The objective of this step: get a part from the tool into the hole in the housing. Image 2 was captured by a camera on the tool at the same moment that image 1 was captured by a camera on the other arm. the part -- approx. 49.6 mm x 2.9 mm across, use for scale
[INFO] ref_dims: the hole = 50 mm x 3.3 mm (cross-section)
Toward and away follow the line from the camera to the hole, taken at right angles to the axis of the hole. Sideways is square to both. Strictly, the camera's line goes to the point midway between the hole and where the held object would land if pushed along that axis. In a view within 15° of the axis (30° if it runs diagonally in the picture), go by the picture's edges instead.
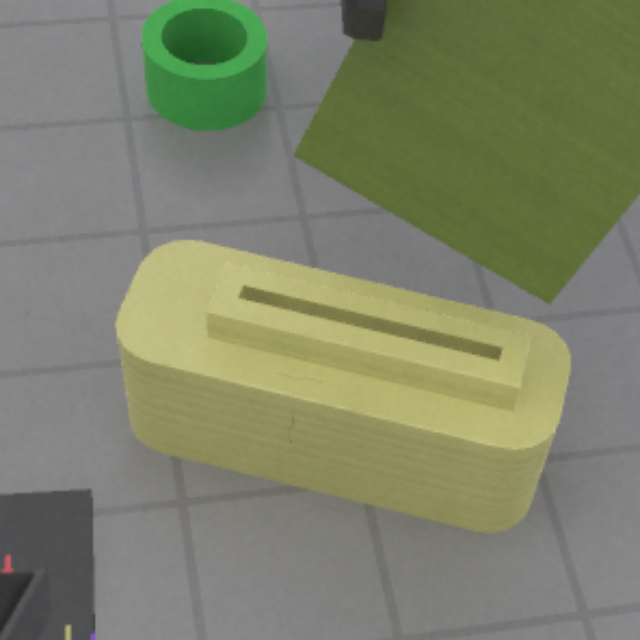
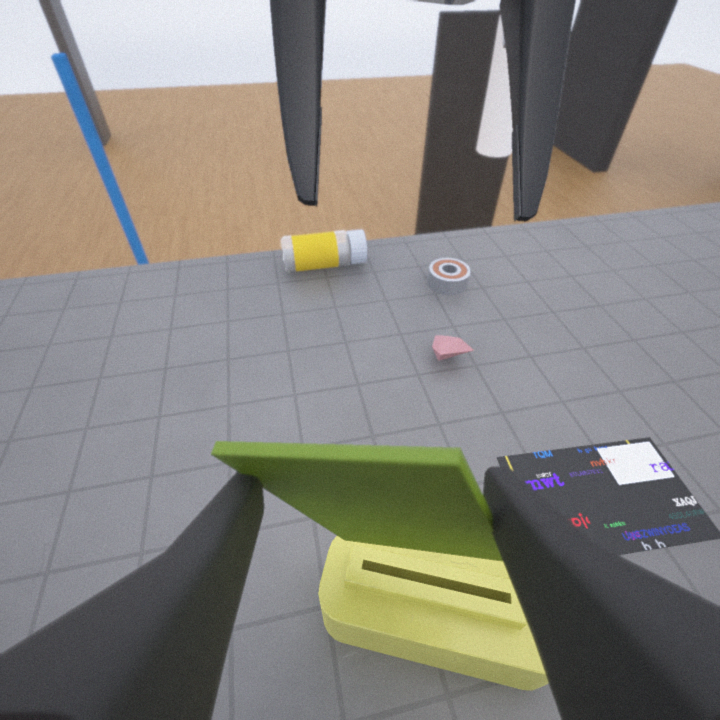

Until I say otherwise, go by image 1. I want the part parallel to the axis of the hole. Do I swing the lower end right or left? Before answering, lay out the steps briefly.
Lower end at (425, 228)
30 mm back along its center line: (522, 83)
If it were straight, that would be at (448, 78)
The difference has a component of 74.7 px right
At about 6.74 px/mm, that's 74.7 / 6.74 = 11.1 mm
Its tail end leans asin(11.1 / 30) = 22° that way, so its lower end points left
Final answer: right

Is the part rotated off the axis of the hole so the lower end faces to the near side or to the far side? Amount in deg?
near side, 9°

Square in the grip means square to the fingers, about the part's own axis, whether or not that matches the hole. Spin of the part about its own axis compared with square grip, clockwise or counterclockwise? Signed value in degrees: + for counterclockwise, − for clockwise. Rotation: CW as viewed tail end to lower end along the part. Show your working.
Across its lower end, its midline runs from (294, 151) to (550, 300)
Square in the fingers, that would run from (289, 171) to (550, 279)
So it's rolled about 13° clockwise
Final answer: -13

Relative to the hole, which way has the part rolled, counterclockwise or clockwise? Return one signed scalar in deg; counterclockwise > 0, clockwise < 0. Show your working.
Across its lower end, its midline runs from (294, 151) to (550, 300)
Matched to the hole, that would run from (294, 153) to (550, 299)
So it's rolled about 1° clockwise
Final answer: -1

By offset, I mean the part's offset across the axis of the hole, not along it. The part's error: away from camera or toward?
Toward the camera.

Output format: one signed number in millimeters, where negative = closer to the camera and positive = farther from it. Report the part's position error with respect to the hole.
-1.0
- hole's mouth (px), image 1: (369, 322)
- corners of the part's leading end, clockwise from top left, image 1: (296, 147), (551, 295), (549, 305), (292, 156)
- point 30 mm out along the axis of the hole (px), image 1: (383, 201)
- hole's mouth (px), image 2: (434, 581)
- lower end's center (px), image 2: (421, 545)
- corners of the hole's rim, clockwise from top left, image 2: (363, 559), (511, 593), (511, 604), (361, 569)
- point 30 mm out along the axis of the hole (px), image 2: (448, 546)
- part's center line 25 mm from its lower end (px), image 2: (394, 520)
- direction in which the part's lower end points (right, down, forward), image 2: [0.37, 0.57, 0.74]
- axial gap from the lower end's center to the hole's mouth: 26.4 mm
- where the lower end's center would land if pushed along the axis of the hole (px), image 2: (412, 575)
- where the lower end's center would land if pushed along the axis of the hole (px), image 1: (409, 331)

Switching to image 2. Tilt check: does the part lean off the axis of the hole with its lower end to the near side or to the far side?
far side

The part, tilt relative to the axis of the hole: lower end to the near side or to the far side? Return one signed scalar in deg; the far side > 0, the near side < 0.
16
